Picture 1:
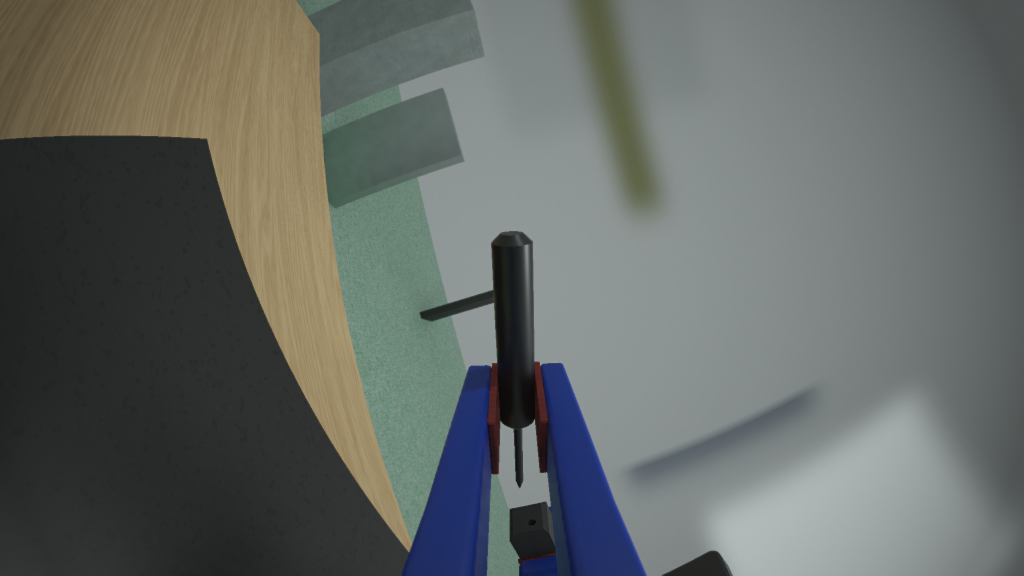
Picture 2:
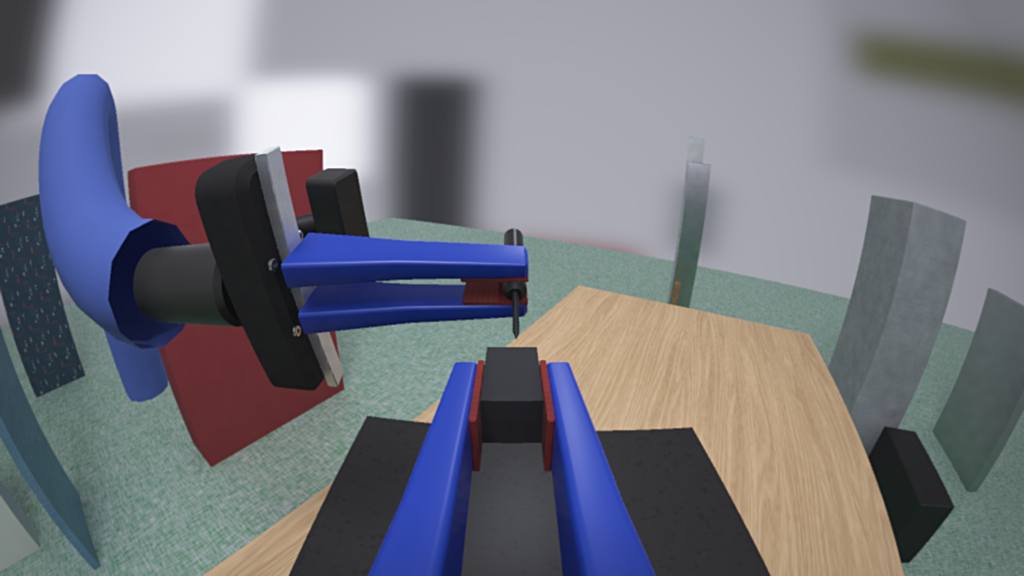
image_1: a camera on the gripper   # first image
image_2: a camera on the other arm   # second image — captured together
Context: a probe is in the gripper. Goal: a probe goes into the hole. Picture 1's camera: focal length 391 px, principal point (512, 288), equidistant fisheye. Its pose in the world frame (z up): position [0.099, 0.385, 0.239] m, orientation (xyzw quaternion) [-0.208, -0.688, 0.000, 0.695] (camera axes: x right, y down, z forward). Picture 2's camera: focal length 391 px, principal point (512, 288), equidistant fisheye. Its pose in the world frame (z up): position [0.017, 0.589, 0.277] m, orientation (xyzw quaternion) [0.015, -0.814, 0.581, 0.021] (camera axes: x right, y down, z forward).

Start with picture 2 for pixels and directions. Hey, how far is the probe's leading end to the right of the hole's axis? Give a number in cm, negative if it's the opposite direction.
0.4
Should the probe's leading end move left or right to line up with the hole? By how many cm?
Left, 0.4 cm
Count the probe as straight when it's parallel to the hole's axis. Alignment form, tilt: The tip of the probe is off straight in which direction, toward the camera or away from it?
The tip is off straight by 15° away from the camera.
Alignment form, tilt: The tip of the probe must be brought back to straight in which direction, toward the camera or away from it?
The tip must be brought back 15° toward the camera.
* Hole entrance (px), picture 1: (531, 522)
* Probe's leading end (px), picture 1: (519, 488)
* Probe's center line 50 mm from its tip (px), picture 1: (515, 344)
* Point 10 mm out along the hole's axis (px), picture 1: (523, 504)
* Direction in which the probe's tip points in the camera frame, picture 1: [0.03, 0.95, 0.31]
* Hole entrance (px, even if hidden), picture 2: (504, 359)
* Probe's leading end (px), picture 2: (516, 338)
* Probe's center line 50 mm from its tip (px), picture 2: (514, 262)
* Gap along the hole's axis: 1.4 cm
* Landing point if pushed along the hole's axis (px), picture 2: (516, 359)
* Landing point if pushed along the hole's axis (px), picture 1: (531, 514)
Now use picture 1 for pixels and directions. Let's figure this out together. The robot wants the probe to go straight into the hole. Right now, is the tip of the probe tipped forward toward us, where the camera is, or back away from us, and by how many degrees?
Back away from us, 5 degrees.
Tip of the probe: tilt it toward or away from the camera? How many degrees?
Toward, 5°
